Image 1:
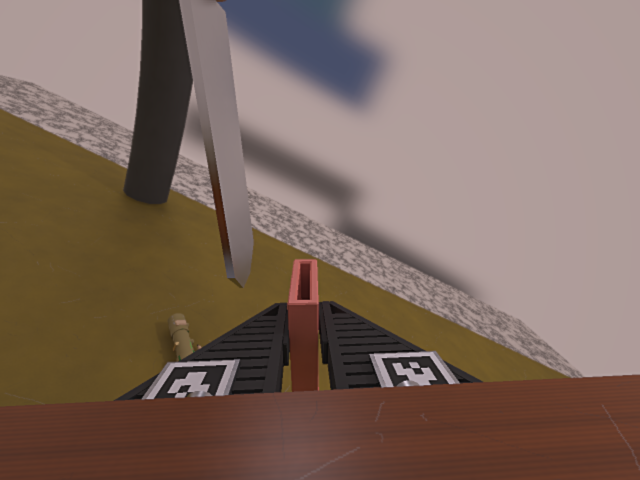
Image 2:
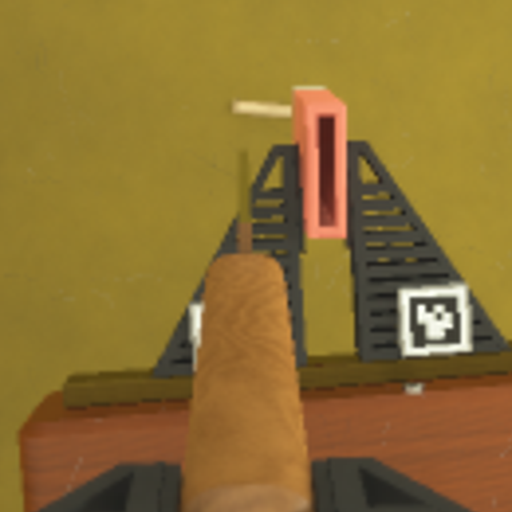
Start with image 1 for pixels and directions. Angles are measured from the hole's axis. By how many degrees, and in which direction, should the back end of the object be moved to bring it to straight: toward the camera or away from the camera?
2°, away from the camera

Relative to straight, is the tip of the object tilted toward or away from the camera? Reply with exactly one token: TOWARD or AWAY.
AWAY

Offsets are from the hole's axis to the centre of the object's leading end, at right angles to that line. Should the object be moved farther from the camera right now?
Yes

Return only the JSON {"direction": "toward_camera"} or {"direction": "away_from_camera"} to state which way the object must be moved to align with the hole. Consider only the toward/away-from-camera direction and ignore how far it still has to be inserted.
{"direction": "away_from_camera"}

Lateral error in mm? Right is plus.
-19.2 mm

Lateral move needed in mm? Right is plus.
19.2 mm

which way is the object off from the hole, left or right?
left
